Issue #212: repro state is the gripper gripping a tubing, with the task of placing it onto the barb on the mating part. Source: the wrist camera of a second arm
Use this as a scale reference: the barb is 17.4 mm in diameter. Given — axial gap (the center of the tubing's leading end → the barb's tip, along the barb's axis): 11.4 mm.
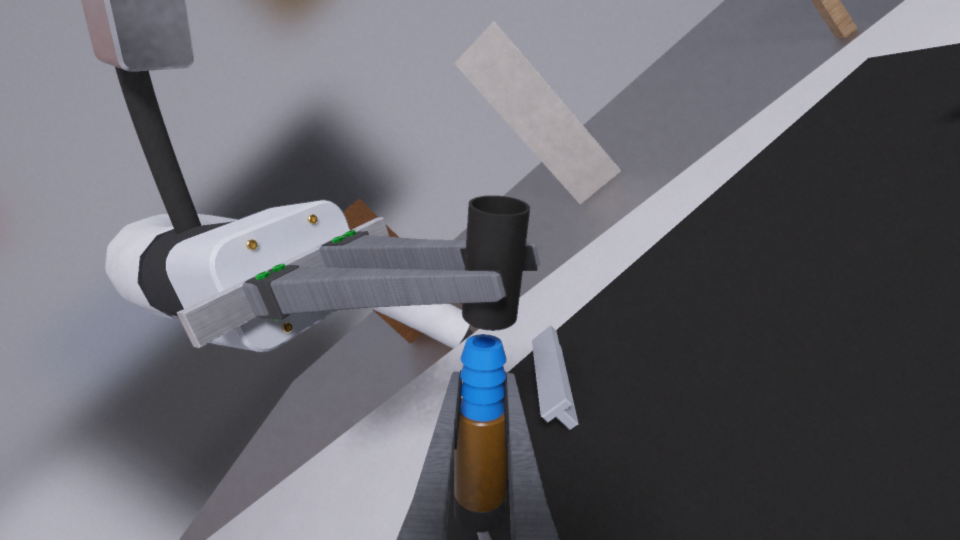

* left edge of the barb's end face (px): (465, 341)
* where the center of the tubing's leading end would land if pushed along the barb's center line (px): (488, 344)
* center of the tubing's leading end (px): (489, 315)
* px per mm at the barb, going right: 2.7
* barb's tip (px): (483, 342)
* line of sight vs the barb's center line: 62°
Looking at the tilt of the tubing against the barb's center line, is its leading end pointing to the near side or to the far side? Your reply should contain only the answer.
far side
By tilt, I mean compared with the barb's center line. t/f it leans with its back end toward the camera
true
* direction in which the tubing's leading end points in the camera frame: [-0.07, 0.89, 0.44]
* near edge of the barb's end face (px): (483, 351)
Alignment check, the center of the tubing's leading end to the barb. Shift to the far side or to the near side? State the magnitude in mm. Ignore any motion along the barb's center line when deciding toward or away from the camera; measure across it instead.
far side, 1 mm
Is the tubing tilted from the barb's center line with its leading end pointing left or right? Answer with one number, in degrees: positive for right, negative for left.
-3
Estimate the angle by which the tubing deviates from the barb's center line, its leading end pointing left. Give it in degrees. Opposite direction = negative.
+3
